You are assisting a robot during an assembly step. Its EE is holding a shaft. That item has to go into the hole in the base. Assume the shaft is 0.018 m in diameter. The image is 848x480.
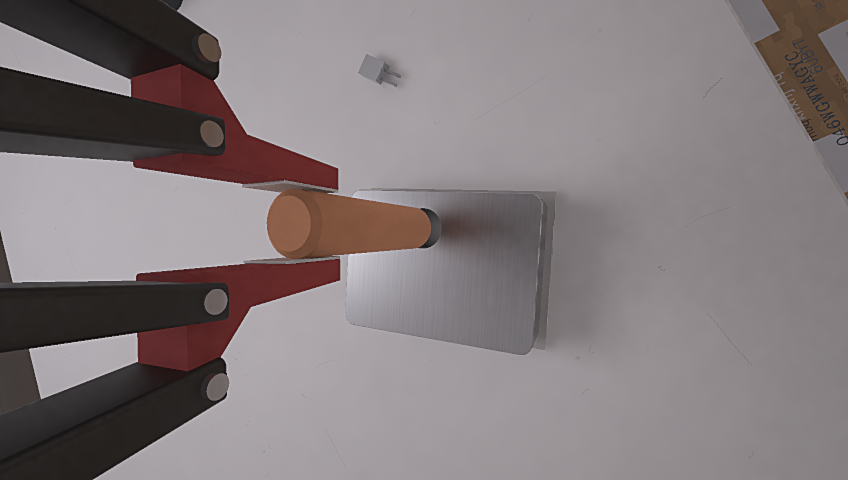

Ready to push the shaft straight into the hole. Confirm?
Yes. It's lined up and straight, so push it straight in.
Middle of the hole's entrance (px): (422, 228)
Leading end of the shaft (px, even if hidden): (413, 228)
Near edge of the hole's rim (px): (441, 229)
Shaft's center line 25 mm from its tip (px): (386, 227)
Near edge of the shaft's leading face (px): (428, 228)
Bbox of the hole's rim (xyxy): [404, 208, 441, 248]
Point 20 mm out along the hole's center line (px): (404, 227)
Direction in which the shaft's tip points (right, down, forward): [0.38, -0.01, 0.92]
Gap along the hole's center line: 11 mm
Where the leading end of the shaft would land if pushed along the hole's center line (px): (423, 228)
